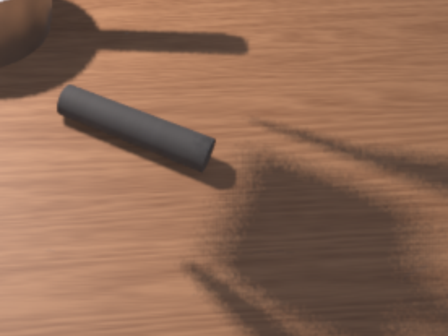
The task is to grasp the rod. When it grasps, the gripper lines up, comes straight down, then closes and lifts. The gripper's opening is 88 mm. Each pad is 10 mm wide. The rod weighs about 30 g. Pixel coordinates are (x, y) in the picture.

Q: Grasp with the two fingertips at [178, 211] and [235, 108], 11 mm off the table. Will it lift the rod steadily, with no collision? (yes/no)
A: yes
